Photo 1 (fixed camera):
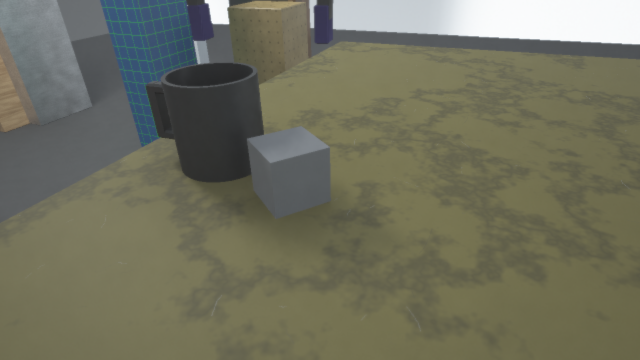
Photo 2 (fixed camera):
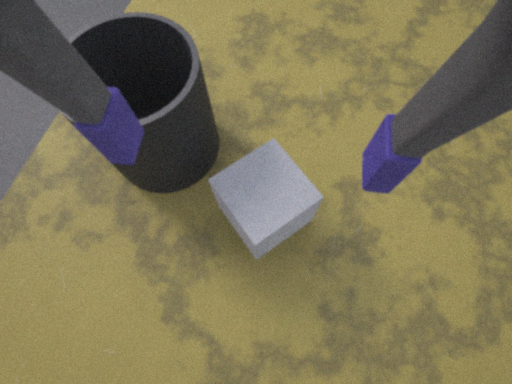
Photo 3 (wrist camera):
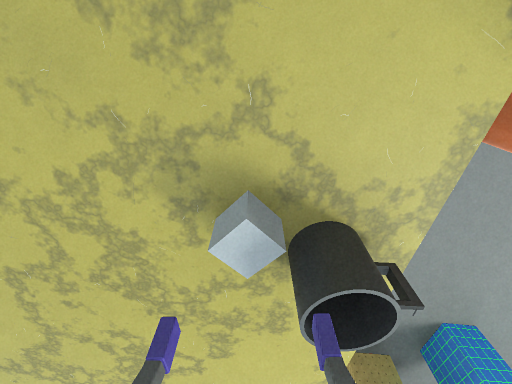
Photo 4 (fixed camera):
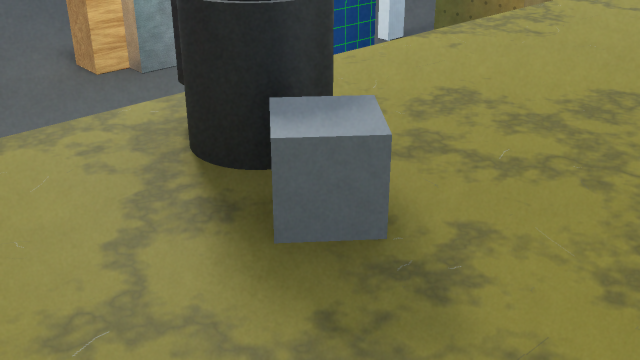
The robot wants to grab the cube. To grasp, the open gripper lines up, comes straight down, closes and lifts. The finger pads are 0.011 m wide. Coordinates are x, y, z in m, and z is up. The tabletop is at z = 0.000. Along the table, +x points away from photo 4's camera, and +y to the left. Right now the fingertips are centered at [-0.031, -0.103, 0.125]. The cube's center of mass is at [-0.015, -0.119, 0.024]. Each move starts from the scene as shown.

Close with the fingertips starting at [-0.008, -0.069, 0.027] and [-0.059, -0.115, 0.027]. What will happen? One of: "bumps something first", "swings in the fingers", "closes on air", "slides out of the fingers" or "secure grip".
slides out of the fingers

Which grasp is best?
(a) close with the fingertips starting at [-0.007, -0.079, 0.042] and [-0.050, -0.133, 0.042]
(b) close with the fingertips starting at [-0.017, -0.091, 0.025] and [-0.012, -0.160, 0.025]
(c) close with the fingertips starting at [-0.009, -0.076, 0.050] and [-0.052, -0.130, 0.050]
(b)

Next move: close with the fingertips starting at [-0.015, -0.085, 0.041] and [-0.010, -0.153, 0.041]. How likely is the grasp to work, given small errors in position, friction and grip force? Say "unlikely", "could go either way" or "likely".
likely

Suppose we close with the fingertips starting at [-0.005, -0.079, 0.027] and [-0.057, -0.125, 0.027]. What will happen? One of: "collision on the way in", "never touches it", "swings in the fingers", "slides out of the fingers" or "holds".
slides out of the fingers

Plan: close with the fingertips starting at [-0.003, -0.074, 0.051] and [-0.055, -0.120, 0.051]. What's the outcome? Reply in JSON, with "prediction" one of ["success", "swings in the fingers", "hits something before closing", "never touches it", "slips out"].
{"prediction": "never touches it"}

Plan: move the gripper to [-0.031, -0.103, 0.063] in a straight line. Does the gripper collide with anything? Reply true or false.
false
